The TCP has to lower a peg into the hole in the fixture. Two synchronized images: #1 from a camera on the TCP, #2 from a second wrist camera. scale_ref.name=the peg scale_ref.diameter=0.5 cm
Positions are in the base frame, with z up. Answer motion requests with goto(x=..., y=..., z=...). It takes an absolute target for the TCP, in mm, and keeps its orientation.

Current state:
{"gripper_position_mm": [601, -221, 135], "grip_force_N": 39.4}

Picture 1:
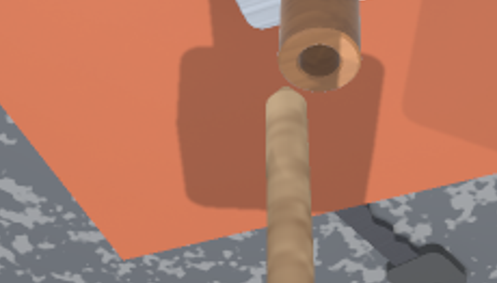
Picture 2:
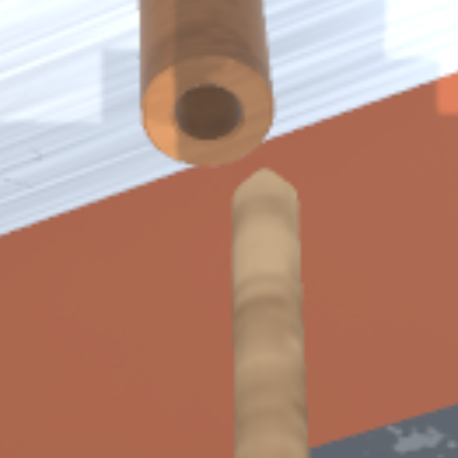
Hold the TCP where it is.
goto(x=601, y=-221, z=135)

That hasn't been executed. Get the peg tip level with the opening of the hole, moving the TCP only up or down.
goto(x=601, y=-221, z=129)

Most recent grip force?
39.4 N
